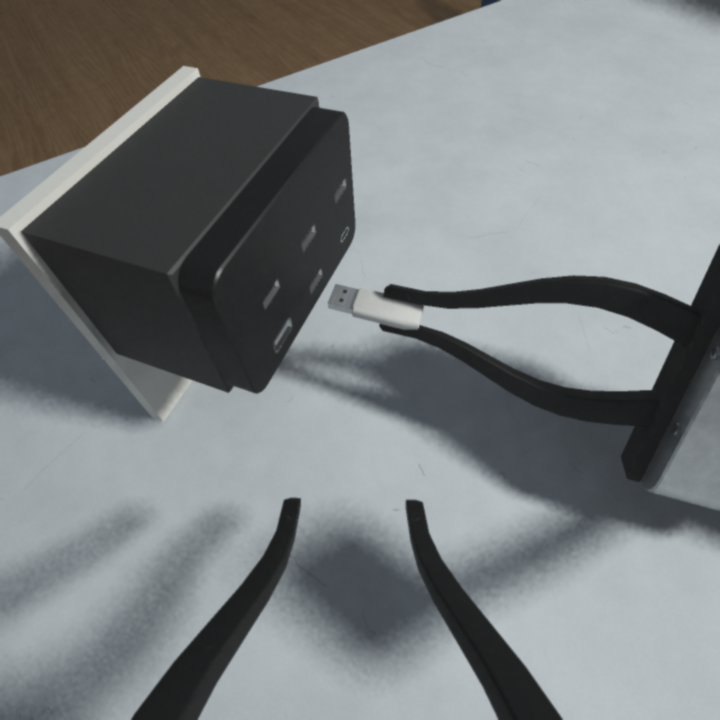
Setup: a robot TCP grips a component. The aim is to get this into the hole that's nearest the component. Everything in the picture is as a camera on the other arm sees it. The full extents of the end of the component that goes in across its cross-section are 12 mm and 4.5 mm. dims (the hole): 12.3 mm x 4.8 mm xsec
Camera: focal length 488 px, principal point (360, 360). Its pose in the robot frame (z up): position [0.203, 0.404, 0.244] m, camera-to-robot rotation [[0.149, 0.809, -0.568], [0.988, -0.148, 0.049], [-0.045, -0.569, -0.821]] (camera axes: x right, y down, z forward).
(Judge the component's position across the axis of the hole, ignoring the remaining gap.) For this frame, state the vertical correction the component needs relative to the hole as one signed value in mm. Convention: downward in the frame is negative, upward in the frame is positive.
+4.8 mm

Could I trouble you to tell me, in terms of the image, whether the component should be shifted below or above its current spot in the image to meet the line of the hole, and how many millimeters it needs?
Above, 4.8 mm

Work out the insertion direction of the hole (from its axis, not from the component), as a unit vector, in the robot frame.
[-0.51, -0.86, 0.00]

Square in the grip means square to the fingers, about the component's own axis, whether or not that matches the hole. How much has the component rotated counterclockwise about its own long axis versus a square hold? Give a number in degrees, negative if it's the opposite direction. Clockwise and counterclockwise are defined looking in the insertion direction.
+32

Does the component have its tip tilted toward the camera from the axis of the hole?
Yes

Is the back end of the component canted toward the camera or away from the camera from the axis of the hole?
Away

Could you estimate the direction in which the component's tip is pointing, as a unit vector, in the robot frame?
[-0.43, -0.90, 0.07]

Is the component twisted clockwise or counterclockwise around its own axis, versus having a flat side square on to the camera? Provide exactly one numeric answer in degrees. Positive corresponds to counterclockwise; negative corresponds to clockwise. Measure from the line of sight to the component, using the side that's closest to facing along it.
-36

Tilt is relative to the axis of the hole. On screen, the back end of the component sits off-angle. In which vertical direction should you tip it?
Down

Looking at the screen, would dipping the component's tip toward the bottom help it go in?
No

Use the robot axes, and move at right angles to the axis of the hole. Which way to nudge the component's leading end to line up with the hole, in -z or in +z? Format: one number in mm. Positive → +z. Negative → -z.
+4.7

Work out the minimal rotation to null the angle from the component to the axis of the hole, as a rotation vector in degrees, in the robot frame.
[3, -2, -5]

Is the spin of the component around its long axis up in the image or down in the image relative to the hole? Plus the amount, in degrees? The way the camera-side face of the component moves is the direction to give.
3° down

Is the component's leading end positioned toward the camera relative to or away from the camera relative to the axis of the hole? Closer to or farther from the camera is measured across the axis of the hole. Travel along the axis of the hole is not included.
Away

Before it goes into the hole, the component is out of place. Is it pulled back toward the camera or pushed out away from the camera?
Pushed out
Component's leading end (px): (331, 296)
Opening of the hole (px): (316, 281)
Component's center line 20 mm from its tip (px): (372, 305)
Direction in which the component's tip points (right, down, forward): [-0.96, -0.25, 0.15]
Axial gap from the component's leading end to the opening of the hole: 8.7 mm
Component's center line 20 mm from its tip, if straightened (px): (371, 306)
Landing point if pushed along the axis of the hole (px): (315, 291)
